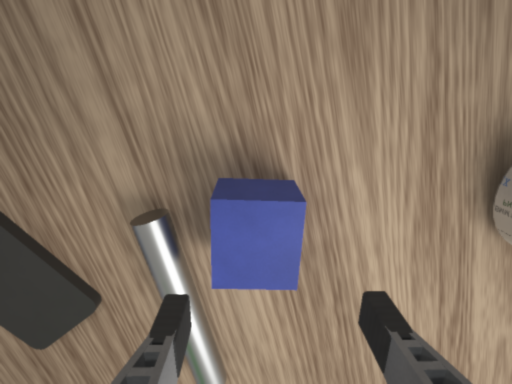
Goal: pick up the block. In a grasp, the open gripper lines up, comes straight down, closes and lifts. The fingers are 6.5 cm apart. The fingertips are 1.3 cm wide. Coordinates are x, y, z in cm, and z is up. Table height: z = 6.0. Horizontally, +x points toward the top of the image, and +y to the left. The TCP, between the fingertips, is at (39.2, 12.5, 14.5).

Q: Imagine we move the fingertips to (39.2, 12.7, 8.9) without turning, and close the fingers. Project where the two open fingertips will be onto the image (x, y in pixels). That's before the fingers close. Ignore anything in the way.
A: (206, 239) and (319, 238)

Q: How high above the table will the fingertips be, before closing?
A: 2.9 cm

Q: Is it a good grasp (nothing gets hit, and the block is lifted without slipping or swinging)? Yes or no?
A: Yes

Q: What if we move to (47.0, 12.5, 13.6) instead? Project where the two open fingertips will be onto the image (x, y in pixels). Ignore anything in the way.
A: (177, 93) and (379, 93)

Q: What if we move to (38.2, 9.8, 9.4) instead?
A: (256, 258) and (368, 257)

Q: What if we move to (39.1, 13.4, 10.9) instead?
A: (186, 260) and (314, 259)

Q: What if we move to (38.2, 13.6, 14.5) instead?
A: (163, 332) and (328, 329)

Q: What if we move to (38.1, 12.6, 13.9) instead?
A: (192, 321) and (348, 318)

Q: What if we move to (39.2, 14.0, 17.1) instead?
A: (119, 379) and (343, 374)

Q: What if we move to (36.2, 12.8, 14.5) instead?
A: (188, 368) and (343, 365)

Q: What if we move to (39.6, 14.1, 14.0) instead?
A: (150, 292) and (315, 290)
